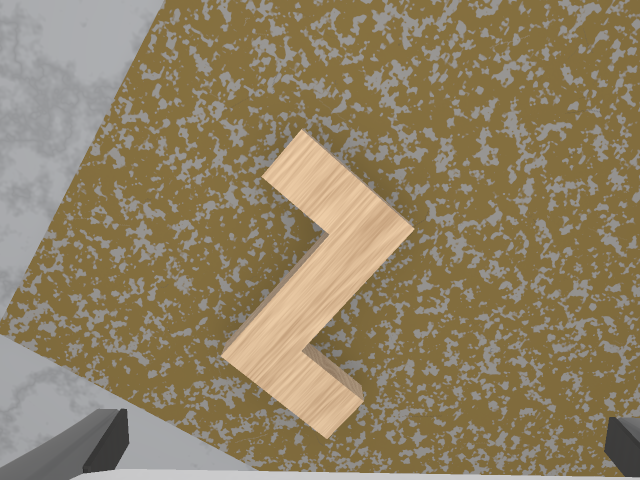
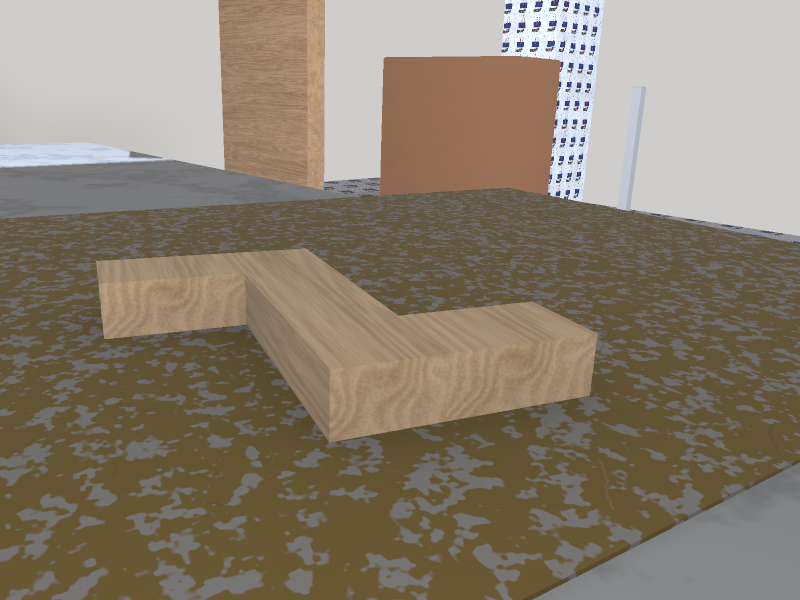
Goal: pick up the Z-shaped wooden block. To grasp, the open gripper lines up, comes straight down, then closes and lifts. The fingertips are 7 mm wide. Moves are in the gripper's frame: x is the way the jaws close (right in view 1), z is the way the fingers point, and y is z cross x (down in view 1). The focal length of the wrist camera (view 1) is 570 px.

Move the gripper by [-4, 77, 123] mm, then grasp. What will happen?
A finger catches its edge, and pushes it aside.

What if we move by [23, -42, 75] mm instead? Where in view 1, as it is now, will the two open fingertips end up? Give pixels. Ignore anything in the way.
[279, 165] and [580, 170]
